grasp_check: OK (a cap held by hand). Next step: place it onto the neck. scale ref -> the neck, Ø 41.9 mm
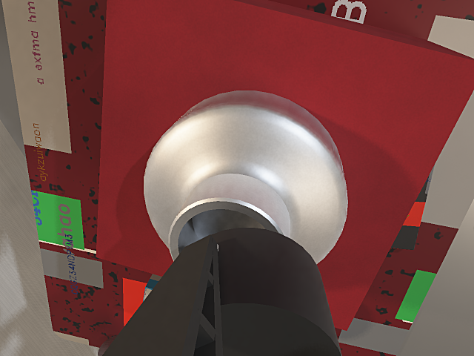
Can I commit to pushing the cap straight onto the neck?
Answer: No. Tilt the cap's tail end 7° to the left and 4° further from the camera, pivoting on its leading end. Move the cap 10.0 mm to the left and 3.7 mm nearer to the camera. Then guide it straight on.

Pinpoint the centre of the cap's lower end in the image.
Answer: [247, 290]

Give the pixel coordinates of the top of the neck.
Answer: [226, 252]

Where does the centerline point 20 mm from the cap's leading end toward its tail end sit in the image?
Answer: [247, 340]

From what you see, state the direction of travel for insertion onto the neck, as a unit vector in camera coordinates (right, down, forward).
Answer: [0.17, -0.44, 0.88]

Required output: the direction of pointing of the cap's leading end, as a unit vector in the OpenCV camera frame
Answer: [0.04, -0.40, 0.91]

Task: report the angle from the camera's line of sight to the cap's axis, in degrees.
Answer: 41°

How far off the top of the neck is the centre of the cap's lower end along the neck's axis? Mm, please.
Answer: 10.7 mm

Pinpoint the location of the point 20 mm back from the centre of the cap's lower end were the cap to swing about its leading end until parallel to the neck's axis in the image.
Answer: [237, 342]

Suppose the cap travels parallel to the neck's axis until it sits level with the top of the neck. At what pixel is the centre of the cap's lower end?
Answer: [252, 268]
